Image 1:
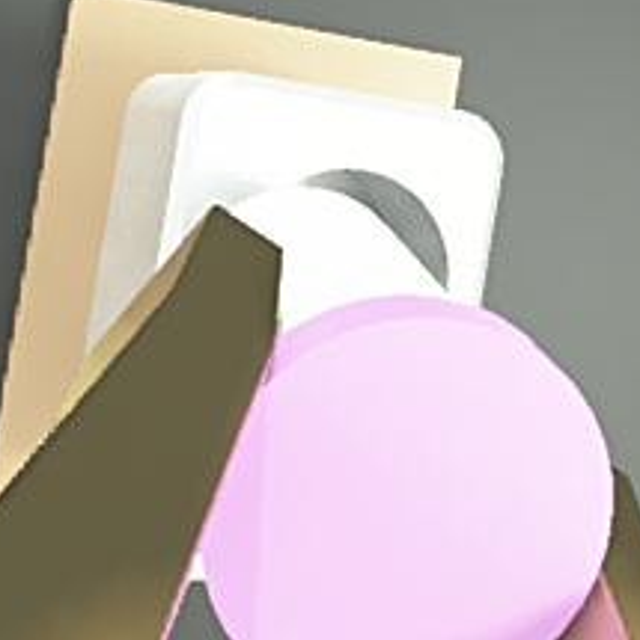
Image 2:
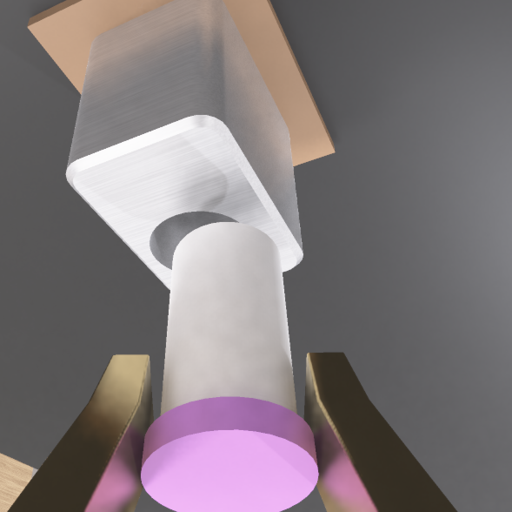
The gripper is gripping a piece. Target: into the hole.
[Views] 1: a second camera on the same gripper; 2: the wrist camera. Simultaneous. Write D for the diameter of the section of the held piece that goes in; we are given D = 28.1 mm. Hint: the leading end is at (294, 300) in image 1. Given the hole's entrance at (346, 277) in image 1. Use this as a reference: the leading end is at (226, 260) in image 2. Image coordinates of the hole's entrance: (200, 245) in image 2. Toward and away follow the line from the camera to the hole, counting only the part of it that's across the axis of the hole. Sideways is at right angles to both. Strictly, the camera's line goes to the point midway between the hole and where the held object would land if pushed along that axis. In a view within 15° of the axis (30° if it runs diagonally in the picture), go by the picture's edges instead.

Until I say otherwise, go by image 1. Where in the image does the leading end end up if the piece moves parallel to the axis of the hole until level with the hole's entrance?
(274, 289)

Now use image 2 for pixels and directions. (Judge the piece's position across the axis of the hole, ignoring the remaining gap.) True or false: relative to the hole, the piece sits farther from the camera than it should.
False

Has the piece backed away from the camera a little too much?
No

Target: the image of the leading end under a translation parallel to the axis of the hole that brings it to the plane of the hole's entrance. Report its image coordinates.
(226, 230)

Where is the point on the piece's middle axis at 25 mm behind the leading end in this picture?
(227, 334)

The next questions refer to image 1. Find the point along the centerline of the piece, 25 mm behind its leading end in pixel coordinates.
(331, 370)

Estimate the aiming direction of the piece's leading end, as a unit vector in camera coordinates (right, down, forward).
[-0.20, -0.15, 0.97]

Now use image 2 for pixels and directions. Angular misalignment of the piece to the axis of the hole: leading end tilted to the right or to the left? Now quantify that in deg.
1° right

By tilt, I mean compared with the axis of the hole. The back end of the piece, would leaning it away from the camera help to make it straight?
Yes

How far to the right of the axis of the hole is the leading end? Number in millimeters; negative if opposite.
7

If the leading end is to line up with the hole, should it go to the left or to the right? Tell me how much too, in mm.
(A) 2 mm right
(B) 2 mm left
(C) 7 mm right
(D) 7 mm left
D

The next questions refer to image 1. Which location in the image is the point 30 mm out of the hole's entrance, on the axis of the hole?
(422, 313)

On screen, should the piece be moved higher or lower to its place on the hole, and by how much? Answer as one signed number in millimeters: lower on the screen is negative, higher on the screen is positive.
+5 mm

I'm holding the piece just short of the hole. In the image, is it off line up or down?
down

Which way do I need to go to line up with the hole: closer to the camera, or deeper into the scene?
Deeper into the scene.

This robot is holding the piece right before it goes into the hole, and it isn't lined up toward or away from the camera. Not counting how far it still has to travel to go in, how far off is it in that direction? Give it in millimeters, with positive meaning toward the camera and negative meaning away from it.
+8 mm
